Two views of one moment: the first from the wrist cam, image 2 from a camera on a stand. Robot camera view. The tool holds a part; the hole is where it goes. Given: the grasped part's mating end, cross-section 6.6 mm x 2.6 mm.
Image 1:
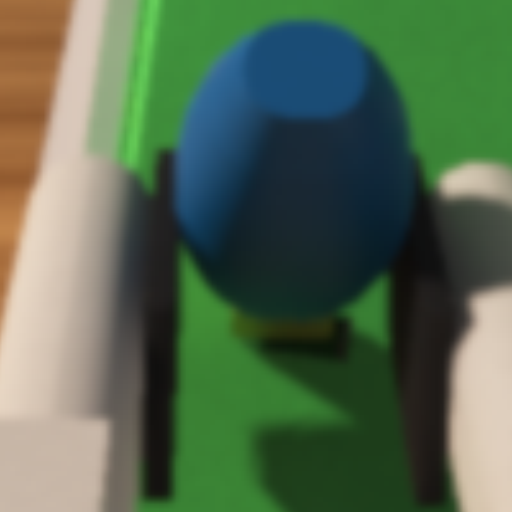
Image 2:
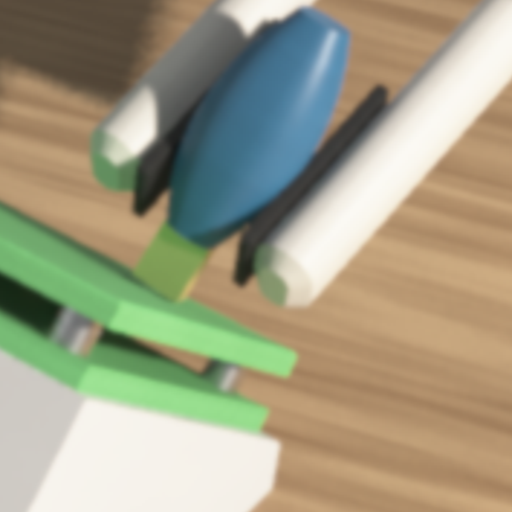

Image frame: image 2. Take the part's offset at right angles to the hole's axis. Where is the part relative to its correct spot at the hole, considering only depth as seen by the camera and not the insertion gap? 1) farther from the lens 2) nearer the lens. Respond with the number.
2
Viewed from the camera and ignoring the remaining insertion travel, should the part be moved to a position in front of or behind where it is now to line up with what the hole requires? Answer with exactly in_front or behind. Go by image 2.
behind
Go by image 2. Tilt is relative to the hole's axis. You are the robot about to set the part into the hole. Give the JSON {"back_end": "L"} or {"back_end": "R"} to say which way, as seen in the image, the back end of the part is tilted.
{"back_end": "R"}
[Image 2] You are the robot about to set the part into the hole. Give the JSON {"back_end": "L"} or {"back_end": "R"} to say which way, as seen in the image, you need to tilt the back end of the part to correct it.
{"back_end": "L"}
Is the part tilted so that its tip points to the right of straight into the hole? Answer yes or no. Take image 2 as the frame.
no
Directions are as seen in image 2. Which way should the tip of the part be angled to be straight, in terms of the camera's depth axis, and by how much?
Toward the camera, 14.1°
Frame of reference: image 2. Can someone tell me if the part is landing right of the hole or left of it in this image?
It's landing right of it.
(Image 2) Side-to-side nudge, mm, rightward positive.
-1 mm
